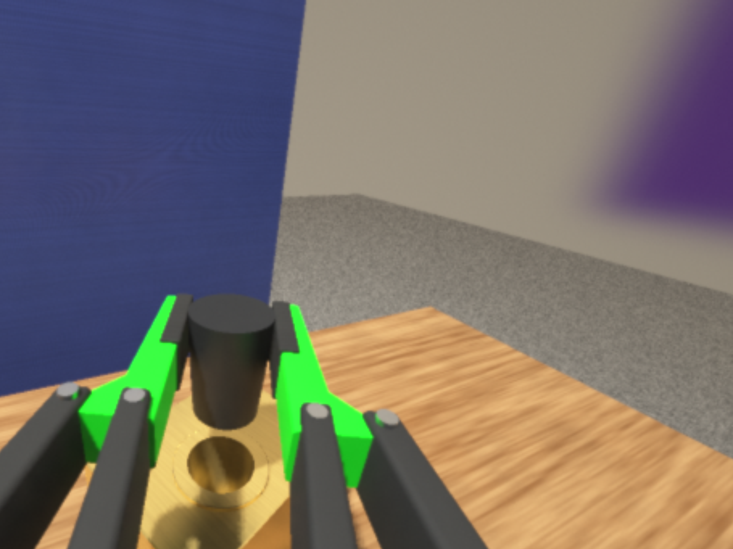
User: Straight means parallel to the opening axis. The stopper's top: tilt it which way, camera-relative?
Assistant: Toward the camera.

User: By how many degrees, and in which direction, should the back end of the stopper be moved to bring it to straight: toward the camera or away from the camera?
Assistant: 1.8°, toward the camera

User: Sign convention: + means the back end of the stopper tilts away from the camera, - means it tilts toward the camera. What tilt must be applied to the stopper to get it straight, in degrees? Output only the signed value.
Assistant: -1.8
